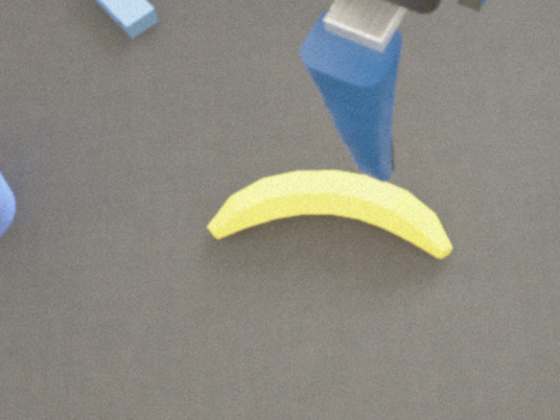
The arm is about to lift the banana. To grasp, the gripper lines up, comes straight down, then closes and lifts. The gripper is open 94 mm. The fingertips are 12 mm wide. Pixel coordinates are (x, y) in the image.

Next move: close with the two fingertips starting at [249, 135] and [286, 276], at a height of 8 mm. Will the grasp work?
Yes
